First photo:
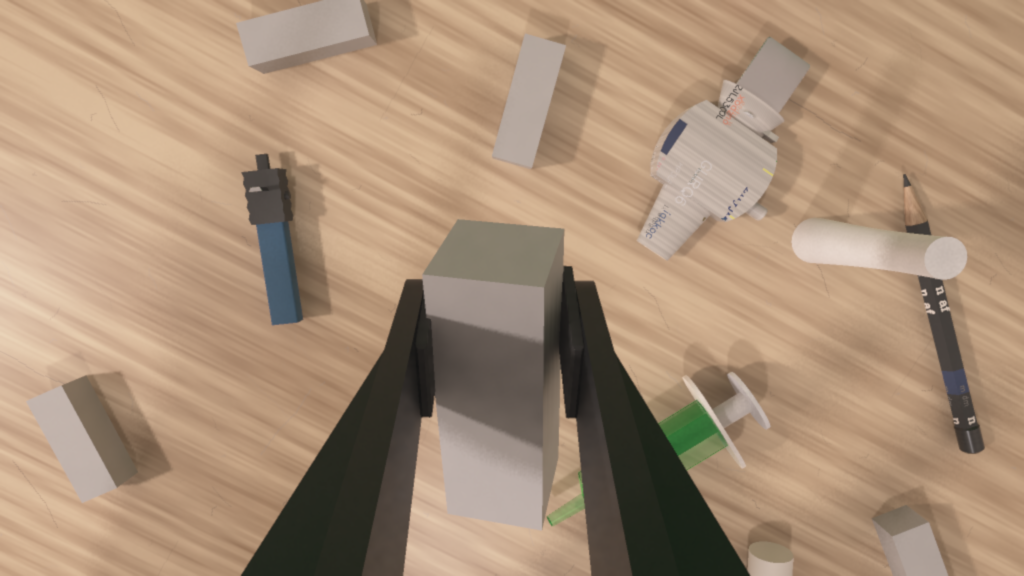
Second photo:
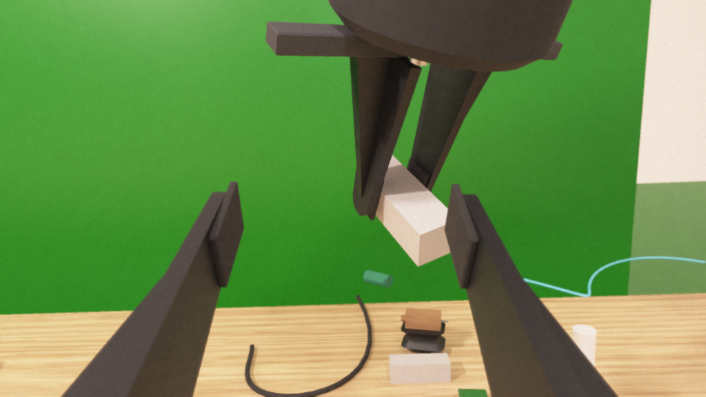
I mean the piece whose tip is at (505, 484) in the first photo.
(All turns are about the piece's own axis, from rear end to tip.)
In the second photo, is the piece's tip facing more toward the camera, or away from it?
toward
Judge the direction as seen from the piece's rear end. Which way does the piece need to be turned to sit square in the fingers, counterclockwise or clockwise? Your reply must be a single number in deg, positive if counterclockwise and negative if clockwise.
13
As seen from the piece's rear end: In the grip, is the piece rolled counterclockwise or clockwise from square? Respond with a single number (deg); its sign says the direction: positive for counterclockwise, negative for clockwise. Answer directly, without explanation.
-13
